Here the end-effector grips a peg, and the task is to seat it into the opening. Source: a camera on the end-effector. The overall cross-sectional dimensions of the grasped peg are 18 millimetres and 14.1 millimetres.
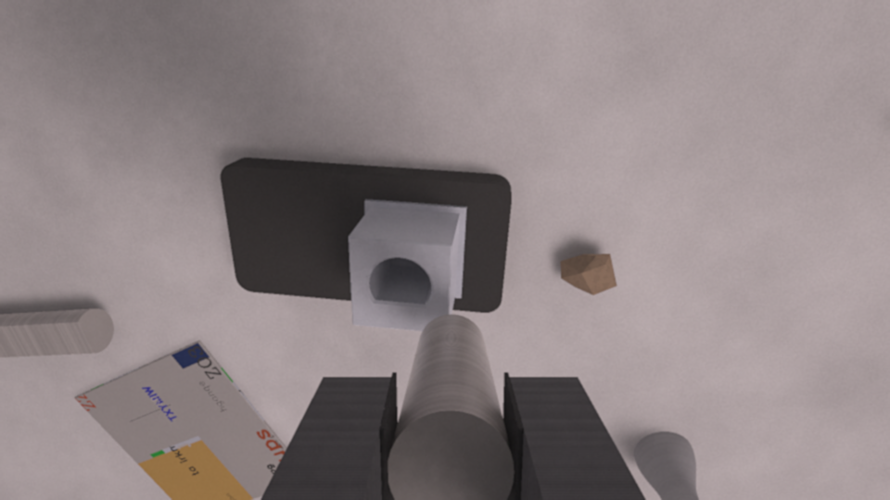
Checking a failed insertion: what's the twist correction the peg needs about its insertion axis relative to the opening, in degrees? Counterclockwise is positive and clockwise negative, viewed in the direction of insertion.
-3.2°
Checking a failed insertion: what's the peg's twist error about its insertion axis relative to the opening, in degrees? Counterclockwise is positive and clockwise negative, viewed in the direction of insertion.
3.2°
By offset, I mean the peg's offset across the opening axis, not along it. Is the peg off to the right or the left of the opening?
It's off to the right.
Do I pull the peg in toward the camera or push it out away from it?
Pull it in toward the camera, 5.6 mm.
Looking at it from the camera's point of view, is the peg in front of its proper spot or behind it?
behind
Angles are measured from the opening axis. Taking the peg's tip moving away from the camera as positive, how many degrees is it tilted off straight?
19.9°
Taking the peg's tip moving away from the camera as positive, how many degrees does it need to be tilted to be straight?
-19.9°
